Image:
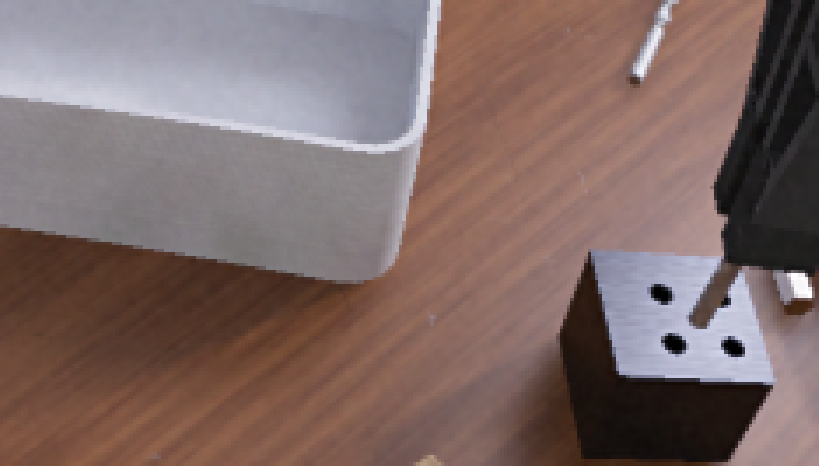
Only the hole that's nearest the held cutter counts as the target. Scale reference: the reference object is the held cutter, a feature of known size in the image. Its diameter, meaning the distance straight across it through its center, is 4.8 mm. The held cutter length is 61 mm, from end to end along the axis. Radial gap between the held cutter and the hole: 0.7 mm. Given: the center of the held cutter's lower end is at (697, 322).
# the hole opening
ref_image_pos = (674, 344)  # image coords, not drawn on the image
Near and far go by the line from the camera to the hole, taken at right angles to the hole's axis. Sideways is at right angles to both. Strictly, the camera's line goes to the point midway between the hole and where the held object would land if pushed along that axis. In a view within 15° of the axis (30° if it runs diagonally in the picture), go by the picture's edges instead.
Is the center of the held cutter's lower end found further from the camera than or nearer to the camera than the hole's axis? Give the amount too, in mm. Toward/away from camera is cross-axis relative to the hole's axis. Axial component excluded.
3.4 mm nearer
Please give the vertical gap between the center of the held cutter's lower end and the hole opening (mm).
13.2
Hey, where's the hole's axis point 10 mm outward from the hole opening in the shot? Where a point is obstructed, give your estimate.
(687, 316)
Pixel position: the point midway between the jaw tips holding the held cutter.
(763, 230)
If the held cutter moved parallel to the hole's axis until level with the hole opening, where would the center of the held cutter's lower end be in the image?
(679, 359)
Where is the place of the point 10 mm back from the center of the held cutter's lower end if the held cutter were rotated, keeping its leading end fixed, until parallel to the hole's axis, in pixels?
(711, 292)
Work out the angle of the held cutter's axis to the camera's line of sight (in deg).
45
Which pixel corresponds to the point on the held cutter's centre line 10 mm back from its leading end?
(714, 294)
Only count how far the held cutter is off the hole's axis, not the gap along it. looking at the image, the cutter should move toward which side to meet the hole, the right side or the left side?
the left side
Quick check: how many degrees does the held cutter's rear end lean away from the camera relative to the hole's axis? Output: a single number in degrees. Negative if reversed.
0
